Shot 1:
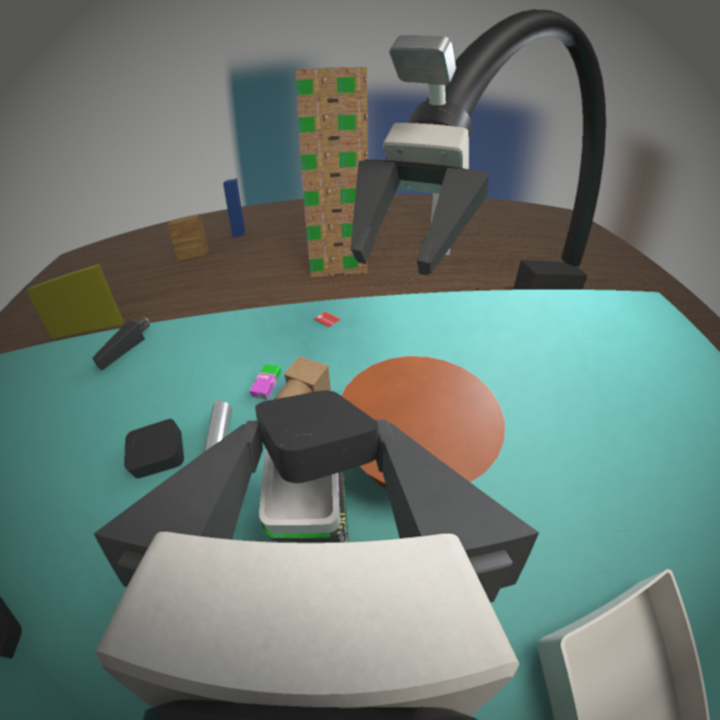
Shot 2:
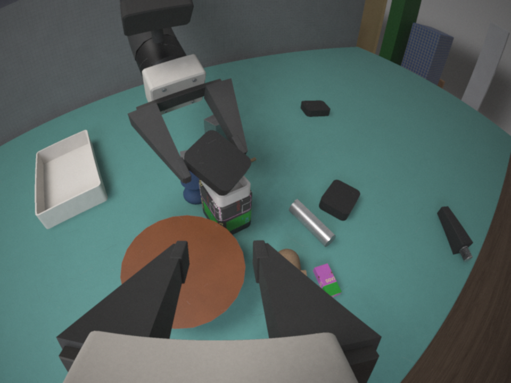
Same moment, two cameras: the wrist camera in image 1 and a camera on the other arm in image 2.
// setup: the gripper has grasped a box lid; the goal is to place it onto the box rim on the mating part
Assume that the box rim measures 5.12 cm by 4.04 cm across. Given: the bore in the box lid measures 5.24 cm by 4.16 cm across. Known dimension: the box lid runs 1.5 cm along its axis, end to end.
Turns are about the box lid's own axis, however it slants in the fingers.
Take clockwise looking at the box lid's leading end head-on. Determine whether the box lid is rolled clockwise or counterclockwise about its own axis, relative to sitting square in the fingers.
Clockwise

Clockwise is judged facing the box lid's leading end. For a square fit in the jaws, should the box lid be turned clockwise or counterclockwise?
Counterclockwise
